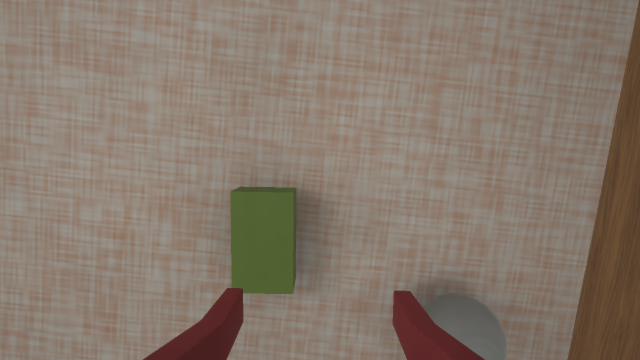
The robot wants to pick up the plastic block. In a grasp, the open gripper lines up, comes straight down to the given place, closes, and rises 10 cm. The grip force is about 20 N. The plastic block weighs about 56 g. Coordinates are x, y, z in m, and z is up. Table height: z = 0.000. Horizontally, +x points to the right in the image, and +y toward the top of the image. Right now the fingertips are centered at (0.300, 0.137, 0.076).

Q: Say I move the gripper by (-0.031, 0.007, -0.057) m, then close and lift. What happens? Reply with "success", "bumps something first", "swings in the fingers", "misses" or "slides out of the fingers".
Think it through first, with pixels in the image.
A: Open fingertips: (215, 252) and (325, 253)
Their height above the table: 0.019 m
Way in: clear.
The fingers overlap it by 0.004 m from their tips.
Width at the pads: 0.039 m
Once gripped, the pads press on it head-on.
Weight: about 56 g
Center of mass: (265, 238), 0.007 m horizontally from the middle of where it's gripped
The pads can hold that.
Answer: success

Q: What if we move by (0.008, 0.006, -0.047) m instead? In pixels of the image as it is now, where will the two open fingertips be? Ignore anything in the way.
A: (274, 258) and (389, 260)

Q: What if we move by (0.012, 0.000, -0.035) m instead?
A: (278, 275) and (400, 277)

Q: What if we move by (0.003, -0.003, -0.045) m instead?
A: (265, 273) and (381, 275)

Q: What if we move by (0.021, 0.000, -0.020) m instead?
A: (292, 287) and (424, 289)

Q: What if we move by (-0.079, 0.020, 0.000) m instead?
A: (74, 264) and (225, 266)

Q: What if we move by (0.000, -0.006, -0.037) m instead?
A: (258, 284) and (378, 285)
